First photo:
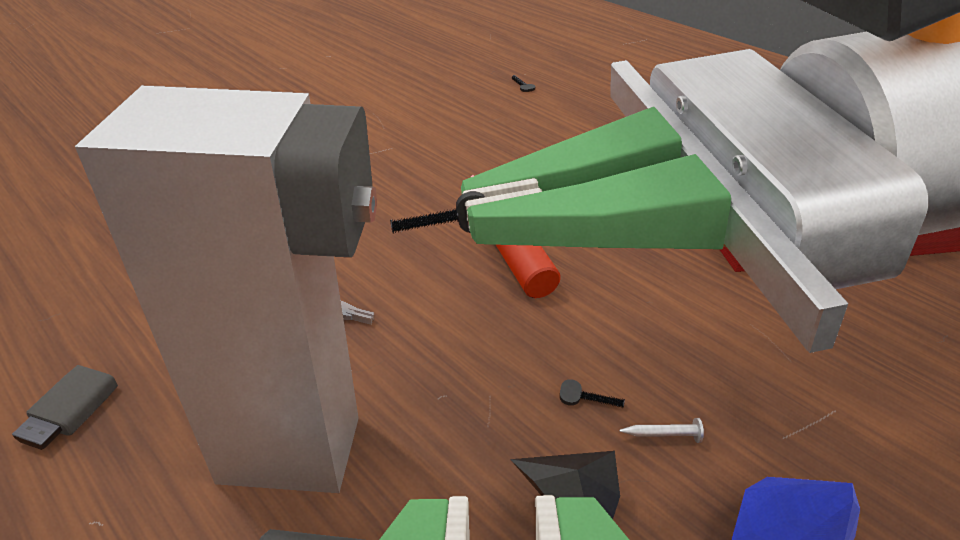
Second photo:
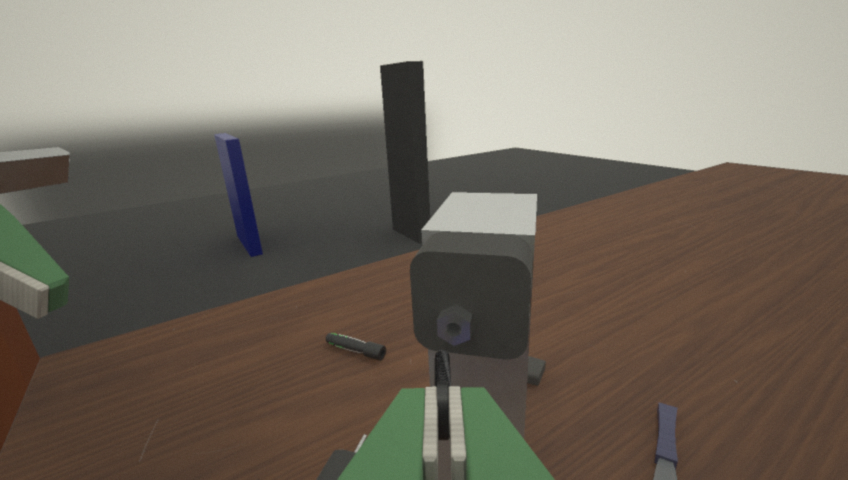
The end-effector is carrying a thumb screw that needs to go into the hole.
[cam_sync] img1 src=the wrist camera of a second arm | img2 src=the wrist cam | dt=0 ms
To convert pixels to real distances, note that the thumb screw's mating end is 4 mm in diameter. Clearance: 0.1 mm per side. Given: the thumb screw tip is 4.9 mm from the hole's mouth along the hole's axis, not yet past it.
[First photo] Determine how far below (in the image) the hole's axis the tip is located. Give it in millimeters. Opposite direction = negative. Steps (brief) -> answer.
Tip at (391, 226), hole at (373, 204)
Gap along the axis ≈ 4.9 mm
Pushed straight in, it lands at (373, 225)
Its miss has a component of 21.2 px toward the bottom of the picture
Scale that way ≈ 3.81 px/mm
Offset = 21.2 / 3.81 = 5.6 mm
Final answer: 5.6

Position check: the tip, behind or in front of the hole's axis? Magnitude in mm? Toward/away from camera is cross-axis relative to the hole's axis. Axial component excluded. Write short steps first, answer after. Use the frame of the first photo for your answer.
The first photo: tip at (391, 226), hole at (373, 204)
The second photo: tip at (442, 356), hole at (453, 329)
Let g be the gap along the axis, d the offset away from the first photo's camera, and s the offset downward in the first photo
s ≈ 5.6 mm
In the first photo it looks 5.0 mm out along the axis: 0.98 g + 0.2 d = 5.0
In the second photo it looks -0.5 mm across the axis (right is positive): 0.95 d - 0.31 s = -0.5
Solving: g = 4.8 mm, d = 1.3 mm
Final answer: 1.3 mm behind

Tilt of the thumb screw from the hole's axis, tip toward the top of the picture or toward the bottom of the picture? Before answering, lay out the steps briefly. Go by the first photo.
Tip at (391, 226)
10 mm back along its center line: (428, 220)
If it were straight, that would be at (429, 228)
The difference has a component of 8.8 px toward the top of the picture
At about 3.79 px/mm, that's 8.8 / 3.79 = 2.3 mm
Its back end leans asin(2.3 / 10) = 13° that way, so its tip points toward the bottom of the picture
Final answer: Down

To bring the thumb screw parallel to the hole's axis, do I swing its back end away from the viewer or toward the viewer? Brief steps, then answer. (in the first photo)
If it were straight, the thumb screw would be seen about 80° from end-on
It's seen about 87° from end-on
Its back end leans 87 - 80 = 7° away from the viewer, so its tip points toward the viewer
Final answer: Toward

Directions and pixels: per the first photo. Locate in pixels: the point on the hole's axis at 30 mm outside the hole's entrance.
(487, 210)

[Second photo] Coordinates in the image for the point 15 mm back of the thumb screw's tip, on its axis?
(442, 390)

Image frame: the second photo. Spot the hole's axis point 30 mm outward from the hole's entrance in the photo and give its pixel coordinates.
(424, 411)

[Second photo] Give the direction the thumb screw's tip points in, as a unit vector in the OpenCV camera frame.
[0.02, -0.25, 0.97]

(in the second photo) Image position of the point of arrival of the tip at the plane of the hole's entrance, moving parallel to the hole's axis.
(446, 345)
